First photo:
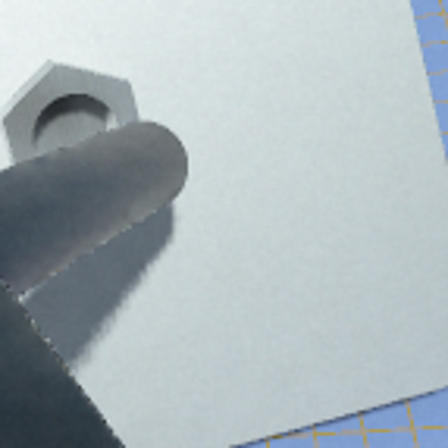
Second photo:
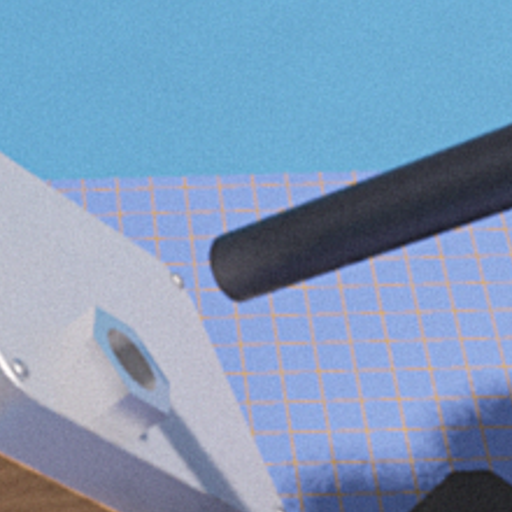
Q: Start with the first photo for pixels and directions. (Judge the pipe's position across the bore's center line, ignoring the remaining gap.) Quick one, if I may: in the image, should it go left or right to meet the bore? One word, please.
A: left
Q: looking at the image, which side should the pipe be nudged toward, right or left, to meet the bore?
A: left
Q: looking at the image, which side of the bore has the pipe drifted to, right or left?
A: right
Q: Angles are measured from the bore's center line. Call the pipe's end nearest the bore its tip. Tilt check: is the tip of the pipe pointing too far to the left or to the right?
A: right
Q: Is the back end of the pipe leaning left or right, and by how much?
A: Left, 25.8°
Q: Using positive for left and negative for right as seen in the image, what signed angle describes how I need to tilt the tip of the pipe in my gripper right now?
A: 25.8°
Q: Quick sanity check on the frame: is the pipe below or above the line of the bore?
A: Below
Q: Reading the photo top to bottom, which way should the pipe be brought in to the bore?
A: Toward the top
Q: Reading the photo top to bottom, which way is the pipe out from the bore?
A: Toward the bottom
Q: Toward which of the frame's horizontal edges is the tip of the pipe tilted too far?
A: Toward the bottom edge
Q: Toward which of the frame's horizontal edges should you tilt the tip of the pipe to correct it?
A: Toward the top edge
